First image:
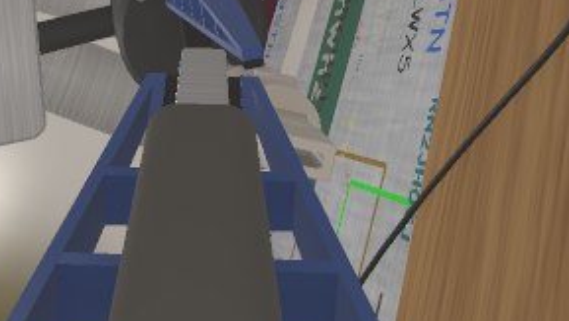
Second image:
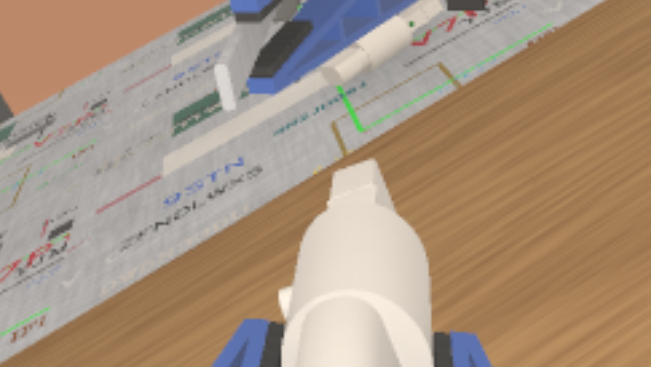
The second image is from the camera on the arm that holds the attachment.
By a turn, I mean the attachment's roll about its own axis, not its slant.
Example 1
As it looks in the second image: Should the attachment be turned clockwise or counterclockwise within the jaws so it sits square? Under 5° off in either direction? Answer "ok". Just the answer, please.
clockwise
